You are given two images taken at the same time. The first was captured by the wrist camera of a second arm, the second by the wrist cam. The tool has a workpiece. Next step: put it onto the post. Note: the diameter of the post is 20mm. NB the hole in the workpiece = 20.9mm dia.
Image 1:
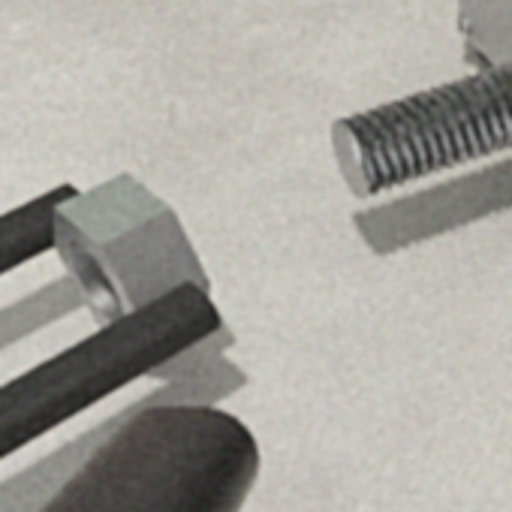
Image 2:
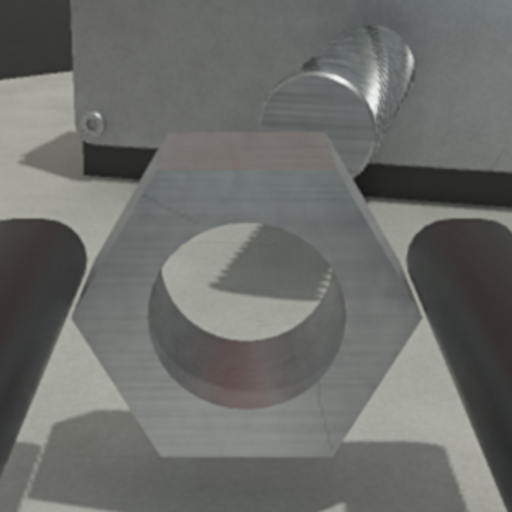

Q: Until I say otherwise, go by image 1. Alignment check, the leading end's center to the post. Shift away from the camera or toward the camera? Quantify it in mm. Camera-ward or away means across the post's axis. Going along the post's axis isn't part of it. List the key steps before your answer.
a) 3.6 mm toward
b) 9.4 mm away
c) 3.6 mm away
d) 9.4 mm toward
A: Image 1: leading end at [166, 247], post at [346, 160]
Image 2: leading end at [246, 260], post at [315, 131]
Let g be the gap along the axis, d the offset away from image 1's camera, and s the offset downward in image 1
s ≈ 5.0 mm
In image 1 it looks 43.1 mm out along the axis: 0.97 g + 0.25 d = 43.1
In image 2 it looks 17.2 mm out along the axis: 0.29 g + 0.93 d + 0.24 s = 17.2
Solving: g = 43.5 mm, d = 3.6 mm
Answer: a

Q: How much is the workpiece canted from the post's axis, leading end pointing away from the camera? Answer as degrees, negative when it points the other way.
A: 12

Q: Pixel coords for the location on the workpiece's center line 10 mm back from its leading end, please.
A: [125, 269]

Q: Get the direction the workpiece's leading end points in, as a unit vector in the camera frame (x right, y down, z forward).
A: [0.72, -0.47, 0.52]

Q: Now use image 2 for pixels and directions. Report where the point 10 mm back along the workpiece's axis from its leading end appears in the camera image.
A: [246, 292]

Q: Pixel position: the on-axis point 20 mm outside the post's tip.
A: [289, 162]

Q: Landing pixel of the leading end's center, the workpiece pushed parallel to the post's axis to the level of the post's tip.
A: [315, 168]

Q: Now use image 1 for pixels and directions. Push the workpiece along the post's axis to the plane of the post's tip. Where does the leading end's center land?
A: [350, 182]

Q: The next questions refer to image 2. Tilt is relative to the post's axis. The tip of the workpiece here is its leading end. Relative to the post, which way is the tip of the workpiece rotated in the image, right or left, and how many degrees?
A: Left, 15 degrees
